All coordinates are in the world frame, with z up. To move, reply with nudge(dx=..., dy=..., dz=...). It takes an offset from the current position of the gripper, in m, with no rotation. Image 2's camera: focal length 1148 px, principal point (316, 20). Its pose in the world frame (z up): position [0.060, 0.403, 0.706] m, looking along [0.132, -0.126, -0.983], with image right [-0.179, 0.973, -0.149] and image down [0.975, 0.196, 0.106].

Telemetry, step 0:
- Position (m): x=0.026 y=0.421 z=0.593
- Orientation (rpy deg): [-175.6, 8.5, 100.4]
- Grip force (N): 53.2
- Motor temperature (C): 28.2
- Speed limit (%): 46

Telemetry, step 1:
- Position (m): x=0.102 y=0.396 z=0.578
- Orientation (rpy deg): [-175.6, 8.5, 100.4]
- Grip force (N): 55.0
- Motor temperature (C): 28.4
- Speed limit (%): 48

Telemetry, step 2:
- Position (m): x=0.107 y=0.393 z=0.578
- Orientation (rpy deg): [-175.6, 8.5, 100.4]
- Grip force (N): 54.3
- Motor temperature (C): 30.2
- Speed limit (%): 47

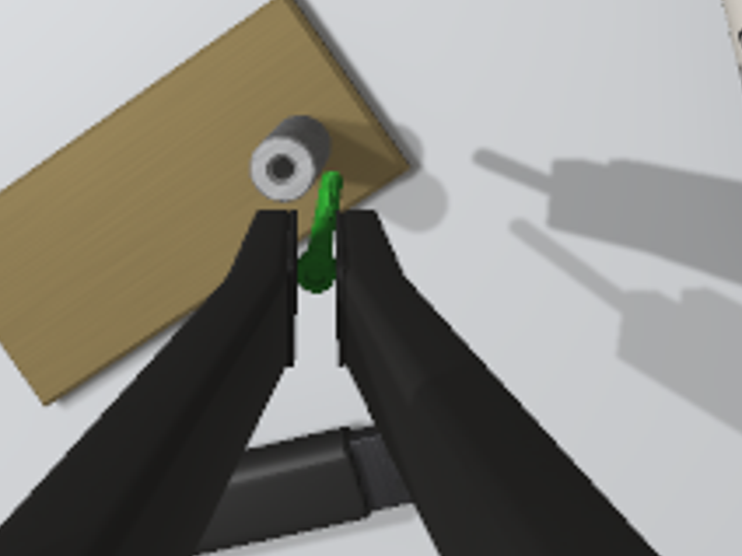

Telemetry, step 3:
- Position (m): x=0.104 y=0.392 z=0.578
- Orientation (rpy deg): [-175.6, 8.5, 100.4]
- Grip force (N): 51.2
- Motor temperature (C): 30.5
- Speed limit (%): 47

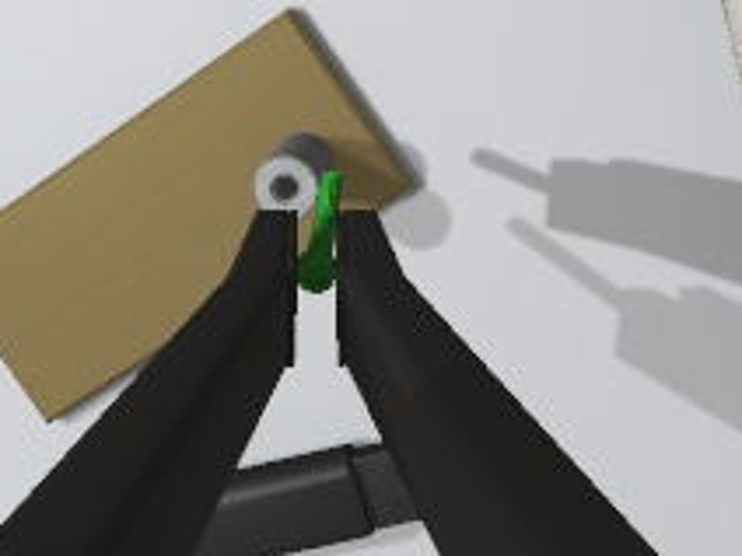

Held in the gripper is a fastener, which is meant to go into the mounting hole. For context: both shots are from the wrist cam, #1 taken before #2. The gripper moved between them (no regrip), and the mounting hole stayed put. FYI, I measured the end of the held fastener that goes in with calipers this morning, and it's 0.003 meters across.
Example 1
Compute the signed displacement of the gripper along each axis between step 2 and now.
x=-0.003 y=-0.001 z=0.000
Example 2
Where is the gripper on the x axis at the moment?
0.104 m
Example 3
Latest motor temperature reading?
30.5 C
